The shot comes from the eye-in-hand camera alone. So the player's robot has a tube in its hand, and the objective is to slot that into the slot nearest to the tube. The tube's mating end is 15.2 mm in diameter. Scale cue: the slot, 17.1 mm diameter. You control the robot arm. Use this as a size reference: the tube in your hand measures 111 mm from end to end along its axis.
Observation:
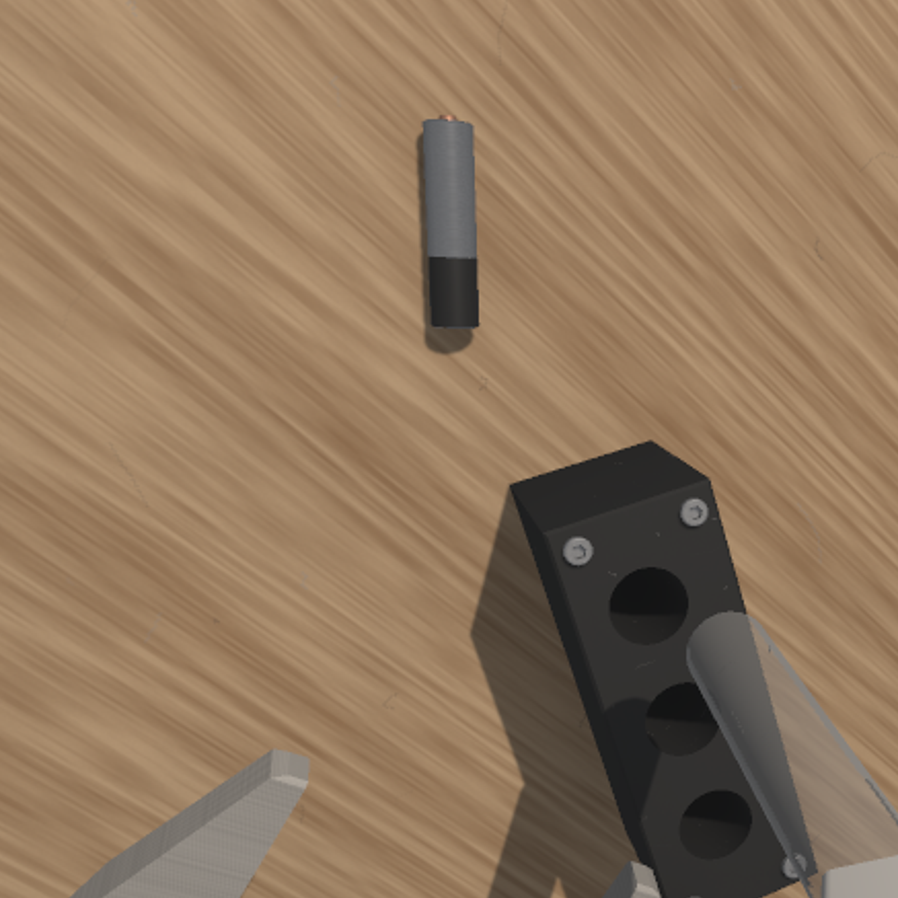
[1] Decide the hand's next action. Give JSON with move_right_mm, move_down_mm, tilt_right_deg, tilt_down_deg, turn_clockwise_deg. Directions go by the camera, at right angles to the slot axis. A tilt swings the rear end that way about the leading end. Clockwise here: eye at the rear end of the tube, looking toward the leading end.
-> {"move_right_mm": -4.5, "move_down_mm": 3.6, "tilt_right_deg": 4, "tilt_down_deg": -3, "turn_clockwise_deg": 0}

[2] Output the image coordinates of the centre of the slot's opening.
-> (649, 606)

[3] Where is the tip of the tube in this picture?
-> (726, 649)

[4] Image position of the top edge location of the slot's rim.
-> (647, 567)

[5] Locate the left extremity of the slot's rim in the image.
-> (608, 611)

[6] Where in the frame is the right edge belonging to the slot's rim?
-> (688, 601)

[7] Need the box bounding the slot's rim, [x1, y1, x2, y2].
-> [609, 567, 688, 644]

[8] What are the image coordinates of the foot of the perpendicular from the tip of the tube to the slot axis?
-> (703, 670)

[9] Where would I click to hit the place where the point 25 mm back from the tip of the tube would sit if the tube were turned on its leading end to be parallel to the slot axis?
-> (770, 696)

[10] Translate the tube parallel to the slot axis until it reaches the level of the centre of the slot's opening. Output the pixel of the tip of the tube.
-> (669, 588)
